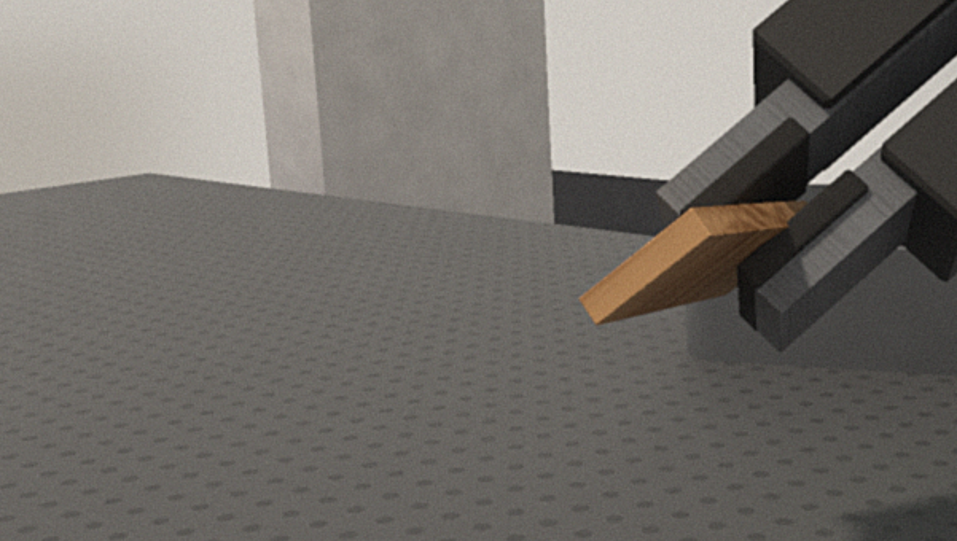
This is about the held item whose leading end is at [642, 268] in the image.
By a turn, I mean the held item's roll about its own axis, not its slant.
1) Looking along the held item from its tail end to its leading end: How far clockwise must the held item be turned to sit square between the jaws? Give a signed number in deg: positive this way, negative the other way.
13
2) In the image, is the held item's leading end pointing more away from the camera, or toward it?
Toward
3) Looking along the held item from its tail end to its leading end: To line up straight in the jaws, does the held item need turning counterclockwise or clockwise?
Clockwise
